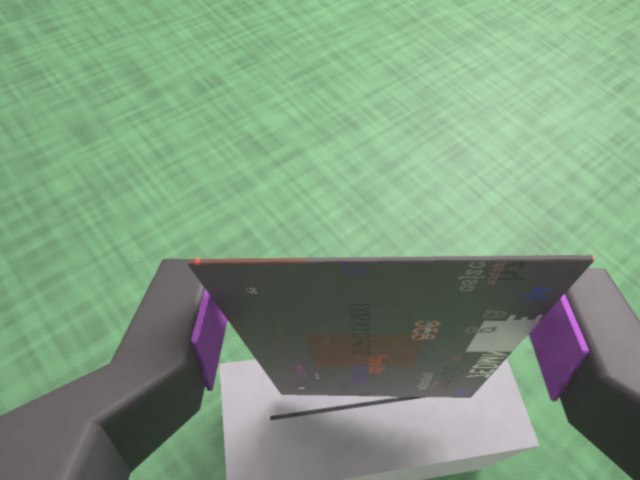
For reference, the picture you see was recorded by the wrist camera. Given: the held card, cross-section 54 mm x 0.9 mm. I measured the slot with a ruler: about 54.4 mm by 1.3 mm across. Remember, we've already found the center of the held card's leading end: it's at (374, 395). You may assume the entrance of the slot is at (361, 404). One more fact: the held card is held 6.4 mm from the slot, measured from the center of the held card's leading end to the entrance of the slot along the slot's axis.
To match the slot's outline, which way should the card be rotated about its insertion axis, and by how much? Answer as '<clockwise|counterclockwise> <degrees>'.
counterclockwise 11.3
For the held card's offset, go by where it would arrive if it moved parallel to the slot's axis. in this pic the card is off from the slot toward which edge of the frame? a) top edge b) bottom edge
a
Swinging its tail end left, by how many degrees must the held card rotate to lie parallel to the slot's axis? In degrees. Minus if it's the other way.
-9.9
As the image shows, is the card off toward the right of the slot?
Yes
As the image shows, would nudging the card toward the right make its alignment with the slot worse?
Yes
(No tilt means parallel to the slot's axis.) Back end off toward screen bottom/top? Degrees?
Toward screen bottom, 3.6°
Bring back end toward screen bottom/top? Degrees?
Toward screen top, 3.6°
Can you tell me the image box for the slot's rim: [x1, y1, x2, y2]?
[273, 390, 445, 420]
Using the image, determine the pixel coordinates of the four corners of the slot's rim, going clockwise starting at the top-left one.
(273, 415), (444, 390), (445, 394), (273, 420)
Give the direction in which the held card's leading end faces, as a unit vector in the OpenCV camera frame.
[0.09, 0.47, 0.88]
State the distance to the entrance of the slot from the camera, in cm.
15.4 cm
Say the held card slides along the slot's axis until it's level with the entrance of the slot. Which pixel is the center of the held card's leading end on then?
(370, 400)
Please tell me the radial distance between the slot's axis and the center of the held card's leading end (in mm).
3 mm
